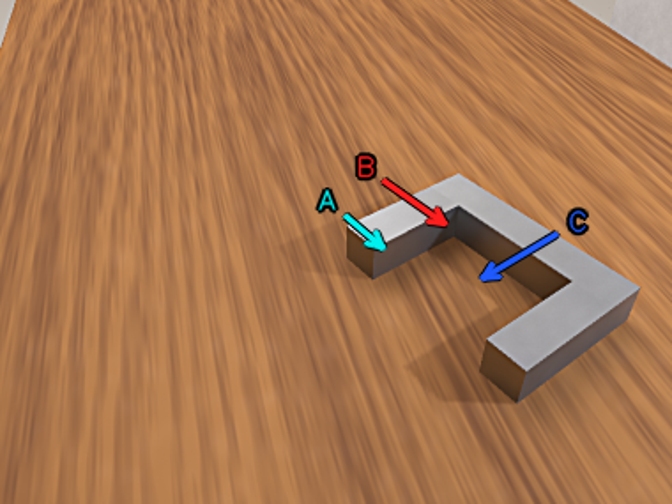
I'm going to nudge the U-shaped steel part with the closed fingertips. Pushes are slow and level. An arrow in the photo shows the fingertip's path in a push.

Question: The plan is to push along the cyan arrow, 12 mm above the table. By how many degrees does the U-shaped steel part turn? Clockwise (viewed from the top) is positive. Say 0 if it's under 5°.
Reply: -8
